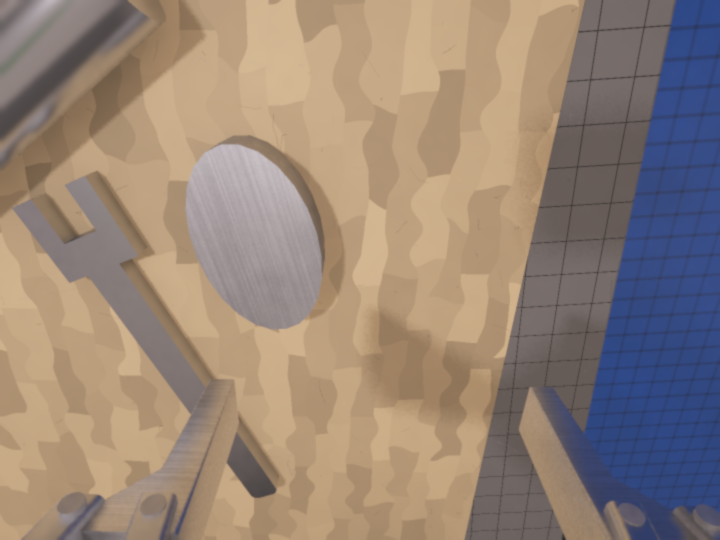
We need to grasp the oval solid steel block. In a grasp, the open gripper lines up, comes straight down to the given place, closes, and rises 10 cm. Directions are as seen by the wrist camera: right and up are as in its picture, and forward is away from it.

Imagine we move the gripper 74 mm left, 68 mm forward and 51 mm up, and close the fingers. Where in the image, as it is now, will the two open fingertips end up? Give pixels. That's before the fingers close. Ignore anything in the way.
(106, 237) and (294, 243)

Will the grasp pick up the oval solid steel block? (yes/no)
no

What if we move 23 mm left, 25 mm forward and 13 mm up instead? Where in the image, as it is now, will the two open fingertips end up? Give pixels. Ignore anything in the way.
(188, 341) and (429, 348)

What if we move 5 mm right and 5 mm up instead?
(253, 383) and (540, 390)

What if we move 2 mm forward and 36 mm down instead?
(239, 527) and (520, 532)

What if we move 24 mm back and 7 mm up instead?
(206, 402) and (562, 411)
